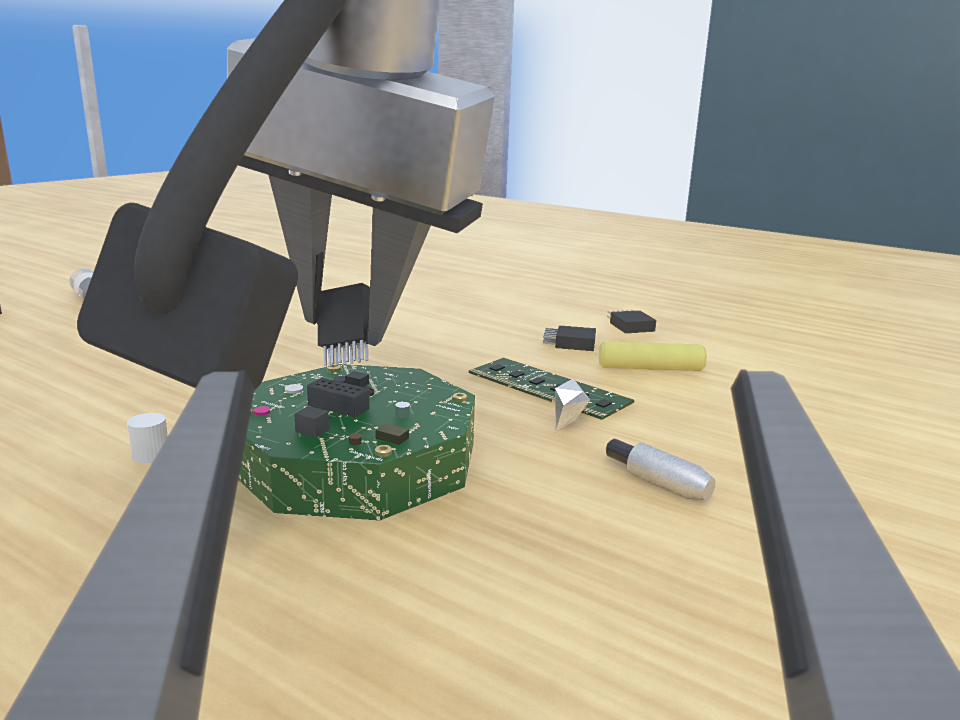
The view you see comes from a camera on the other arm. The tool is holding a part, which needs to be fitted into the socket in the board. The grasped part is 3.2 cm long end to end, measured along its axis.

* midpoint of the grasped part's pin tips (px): (346, 363)
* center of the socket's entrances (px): (337, 386)
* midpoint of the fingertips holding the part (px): (342, 332)
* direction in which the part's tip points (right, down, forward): [0.06, 0.97, -0.23]
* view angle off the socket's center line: 68 degrees
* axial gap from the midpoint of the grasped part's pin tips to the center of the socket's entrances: 10.0 mm
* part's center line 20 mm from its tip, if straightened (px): (344, 316)
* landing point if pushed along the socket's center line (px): (346, 385)

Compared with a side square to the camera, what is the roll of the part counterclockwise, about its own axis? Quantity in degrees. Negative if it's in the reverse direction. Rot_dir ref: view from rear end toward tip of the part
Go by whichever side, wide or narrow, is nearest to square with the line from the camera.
-32

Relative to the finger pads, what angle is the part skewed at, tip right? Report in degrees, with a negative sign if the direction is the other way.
+25

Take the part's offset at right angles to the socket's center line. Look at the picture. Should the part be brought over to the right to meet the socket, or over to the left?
left

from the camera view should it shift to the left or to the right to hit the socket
to the left

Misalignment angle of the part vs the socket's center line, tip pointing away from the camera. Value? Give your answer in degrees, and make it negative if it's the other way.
-34

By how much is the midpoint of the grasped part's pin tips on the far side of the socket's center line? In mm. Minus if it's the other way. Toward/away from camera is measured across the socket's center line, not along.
+0.8

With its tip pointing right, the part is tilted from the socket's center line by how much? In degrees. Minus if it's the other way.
-1
